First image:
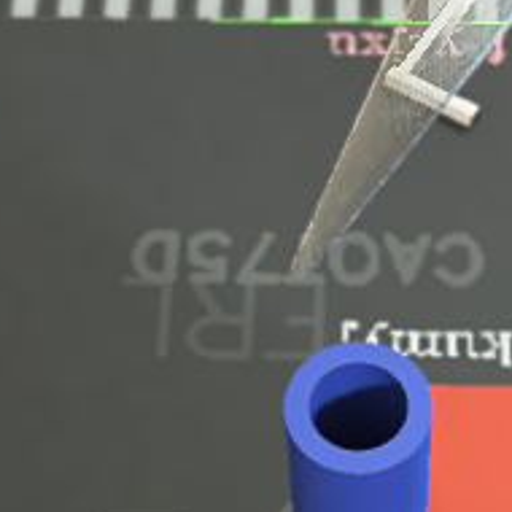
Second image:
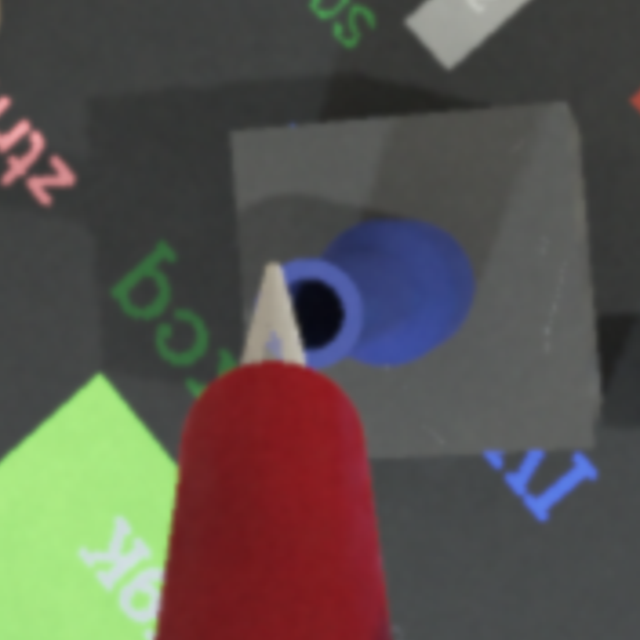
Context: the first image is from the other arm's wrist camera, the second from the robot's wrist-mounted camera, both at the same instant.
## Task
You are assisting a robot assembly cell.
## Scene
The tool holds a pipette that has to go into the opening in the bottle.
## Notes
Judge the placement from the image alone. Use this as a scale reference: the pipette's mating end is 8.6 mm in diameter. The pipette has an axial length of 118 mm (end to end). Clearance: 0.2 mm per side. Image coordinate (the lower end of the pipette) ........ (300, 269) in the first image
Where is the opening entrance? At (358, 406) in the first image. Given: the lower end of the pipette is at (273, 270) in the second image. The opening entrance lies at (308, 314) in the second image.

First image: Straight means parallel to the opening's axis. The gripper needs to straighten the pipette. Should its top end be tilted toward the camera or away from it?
away
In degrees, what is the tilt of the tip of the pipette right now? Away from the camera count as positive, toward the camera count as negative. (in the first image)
+2.4°
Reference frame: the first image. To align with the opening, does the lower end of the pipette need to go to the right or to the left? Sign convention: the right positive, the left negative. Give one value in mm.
5
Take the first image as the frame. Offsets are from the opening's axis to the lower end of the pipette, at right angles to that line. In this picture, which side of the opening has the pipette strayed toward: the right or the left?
It has strayed toward the left.
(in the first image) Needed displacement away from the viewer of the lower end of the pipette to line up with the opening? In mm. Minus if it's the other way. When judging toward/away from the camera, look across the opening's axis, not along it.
-4
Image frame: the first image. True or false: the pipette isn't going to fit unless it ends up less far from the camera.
True
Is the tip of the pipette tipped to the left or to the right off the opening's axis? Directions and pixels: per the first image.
left
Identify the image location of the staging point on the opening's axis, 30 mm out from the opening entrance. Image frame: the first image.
(356, 227)
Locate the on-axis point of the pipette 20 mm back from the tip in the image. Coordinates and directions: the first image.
(377, 144)
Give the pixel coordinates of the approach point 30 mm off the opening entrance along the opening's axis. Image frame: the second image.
(256, 328)
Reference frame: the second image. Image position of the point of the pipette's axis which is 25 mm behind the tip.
(273, 342)
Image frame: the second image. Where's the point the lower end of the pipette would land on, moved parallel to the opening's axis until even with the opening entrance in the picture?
(303, 266)
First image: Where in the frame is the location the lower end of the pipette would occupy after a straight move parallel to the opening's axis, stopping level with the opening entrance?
(306, 373)
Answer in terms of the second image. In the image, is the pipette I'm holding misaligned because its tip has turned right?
No
